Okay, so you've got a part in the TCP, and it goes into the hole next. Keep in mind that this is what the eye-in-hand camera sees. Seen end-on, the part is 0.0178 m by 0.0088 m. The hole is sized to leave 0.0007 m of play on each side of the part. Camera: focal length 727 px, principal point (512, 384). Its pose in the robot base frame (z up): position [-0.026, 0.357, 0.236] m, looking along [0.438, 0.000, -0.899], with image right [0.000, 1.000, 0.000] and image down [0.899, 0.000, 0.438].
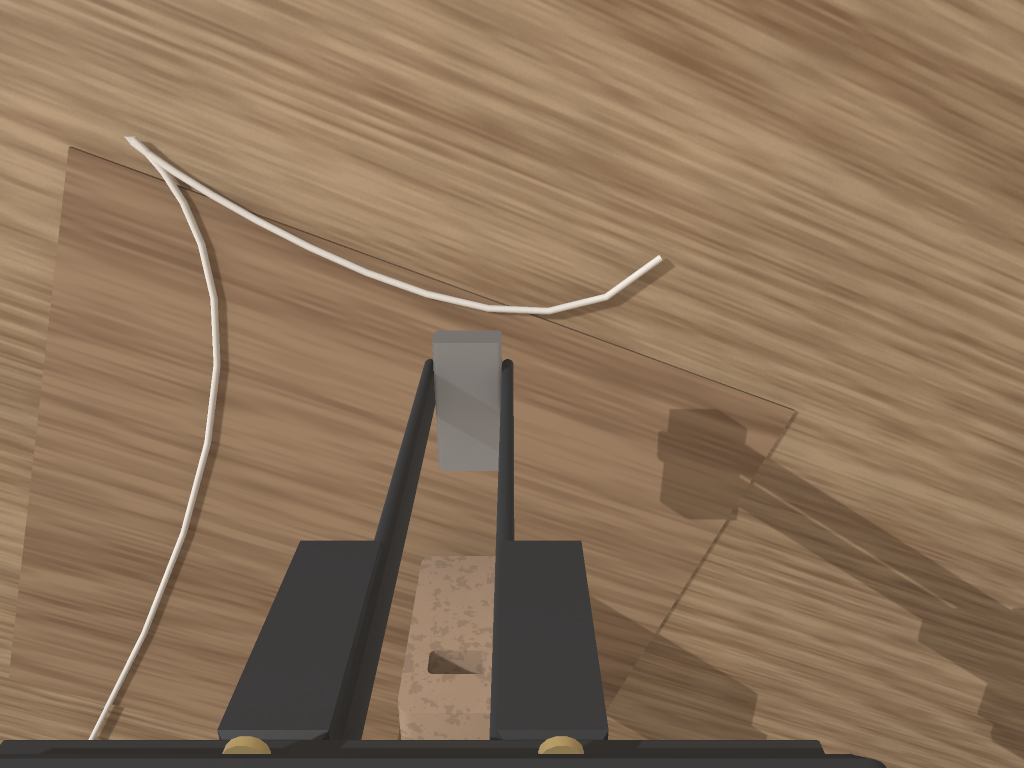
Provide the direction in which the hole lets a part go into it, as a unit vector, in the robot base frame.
[1.00, 0.00, 0.00]
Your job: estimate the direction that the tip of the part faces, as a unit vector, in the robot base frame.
[1.00, 0.00, 0.00]
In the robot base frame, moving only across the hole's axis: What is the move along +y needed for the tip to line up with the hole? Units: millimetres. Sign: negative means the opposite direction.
-6.4
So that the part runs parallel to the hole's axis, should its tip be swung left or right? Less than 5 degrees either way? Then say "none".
none
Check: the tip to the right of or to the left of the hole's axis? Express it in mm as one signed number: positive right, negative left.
+6.4
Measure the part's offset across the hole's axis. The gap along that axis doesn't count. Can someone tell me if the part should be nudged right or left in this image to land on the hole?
It should be nudged left.
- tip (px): (471, 462)
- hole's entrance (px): (457, 662)
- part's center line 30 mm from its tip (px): (468, 366)
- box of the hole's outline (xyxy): [426, 650, 486, 674]
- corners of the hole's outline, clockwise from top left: (429, 650), (486, 650), (485, 674), (426, 674)
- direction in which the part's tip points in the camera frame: [0.00, 0.90, 0.44]
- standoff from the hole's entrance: 77.2 mm
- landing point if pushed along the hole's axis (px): (476, 660)
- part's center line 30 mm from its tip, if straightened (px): (468, 366)
